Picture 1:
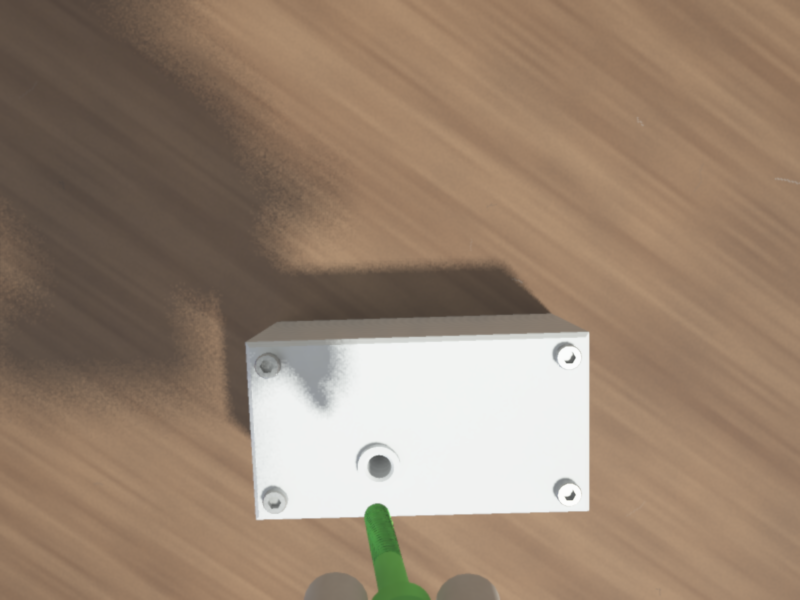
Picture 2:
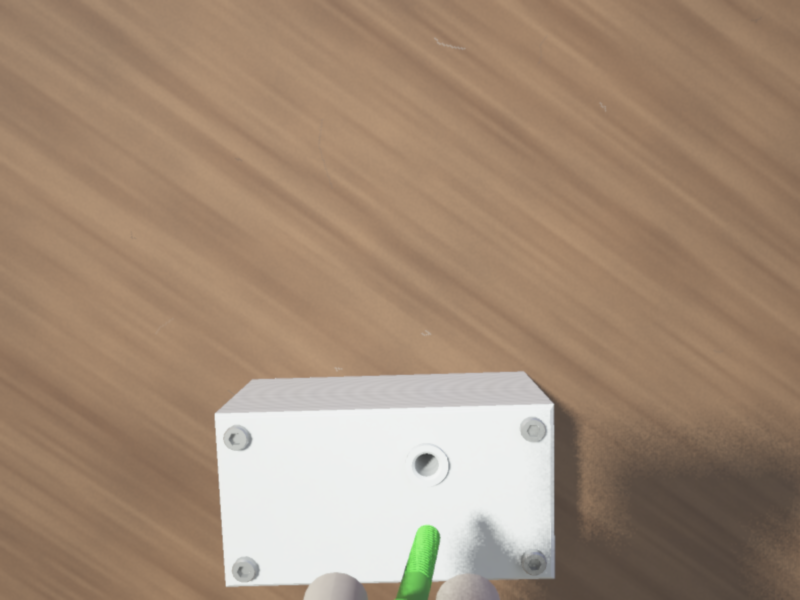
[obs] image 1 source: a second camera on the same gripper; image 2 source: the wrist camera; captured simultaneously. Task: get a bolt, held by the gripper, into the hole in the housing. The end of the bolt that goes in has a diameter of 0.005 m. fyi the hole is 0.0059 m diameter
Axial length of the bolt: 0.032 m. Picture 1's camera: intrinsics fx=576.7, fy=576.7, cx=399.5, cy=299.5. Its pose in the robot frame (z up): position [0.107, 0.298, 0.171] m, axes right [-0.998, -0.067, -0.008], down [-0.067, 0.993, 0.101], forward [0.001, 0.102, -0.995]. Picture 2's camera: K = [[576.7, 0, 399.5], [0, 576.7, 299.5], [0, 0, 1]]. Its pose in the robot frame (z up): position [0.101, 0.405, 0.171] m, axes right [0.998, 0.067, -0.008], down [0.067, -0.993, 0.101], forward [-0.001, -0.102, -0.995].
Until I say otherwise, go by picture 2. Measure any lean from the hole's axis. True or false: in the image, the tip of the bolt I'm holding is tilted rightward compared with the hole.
True

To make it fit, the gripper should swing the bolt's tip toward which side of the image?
Left

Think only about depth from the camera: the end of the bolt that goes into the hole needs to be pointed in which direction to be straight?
Toward the camera

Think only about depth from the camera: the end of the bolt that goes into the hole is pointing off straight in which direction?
Away from the camera

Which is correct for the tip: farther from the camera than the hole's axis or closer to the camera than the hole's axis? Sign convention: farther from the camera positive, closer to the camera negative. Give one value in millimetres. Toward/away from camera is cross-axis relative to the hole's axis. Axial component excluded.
2.3

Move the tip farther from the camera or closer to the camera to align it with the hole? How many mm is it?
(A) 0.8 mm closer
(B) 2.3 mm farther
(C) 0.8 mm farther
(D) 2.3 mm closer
D

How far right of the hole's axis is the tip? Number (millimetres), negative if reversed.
-1.0

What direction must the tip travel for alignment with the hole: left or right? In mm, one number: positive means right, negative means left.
1.0
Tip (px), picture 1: (376, 514)
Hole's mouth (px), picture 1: (379, 467)
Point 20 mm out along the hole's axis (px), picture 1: (374, 505)
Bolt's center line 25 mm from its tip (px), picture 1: (396, 598)
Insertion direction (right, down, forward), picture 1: [0.01, -0.10, 0.99]
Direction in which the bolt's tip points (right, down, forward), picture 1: [-0.16, -0.13, 0.98]
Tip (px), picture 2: (428, 536)
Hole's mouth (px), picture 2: (426, 466)
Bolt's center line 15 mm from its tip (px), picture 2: (417, 579)
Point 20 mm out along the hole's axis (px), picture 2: (430, 504)
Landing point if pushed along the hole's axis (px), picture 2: (423, 475)
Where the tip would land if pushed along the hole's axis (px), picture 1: (382, 458)

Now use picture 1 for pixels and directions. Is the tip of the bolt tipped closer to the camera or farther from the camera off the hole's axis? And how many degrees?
Closer, 1°

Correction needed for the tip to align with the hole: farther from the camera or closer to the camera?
Farther

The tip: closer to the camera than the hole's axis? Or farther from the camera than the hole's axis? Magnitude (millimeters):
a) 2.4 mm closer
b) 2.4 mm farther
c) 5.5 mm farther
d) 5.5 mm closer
a
